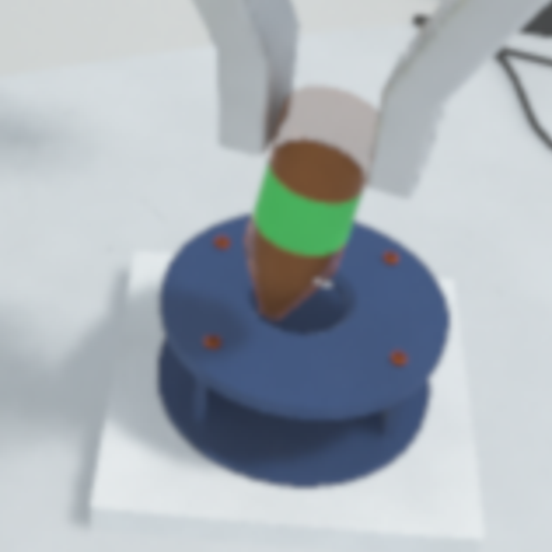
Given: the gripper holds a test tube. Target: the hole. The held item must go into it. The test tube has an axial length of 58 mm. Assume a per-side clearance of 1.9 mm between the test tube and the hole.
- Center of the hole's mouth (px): (299, 294)
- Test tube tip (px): (271, 311)
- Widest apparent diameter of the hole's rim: 99 px
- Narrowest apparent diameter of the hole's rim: 65 px
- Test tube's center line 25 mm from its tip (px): (297, 233)
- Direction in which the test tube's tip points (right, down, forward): [-0.16, 0.67, 0.73]
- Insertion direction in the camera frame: [-0.03, 0.71, 0.70]
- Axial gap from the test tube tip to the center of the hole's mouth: 10.6 mm
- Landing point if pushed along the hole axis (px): (267, 343)
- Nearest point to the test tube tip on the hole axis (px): (304, 263)
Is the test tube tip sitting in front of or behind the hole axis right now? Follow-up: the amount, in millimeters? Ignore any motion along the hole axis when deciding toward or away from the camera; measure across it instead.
19.4 mm in front
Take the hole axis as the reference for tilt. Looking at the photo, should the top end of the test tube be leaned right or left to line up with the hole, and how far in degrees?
Left, 8°
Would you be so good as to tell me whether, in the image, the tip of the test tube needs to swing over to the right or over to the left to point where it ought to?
It needs to swing 8° over to the right.
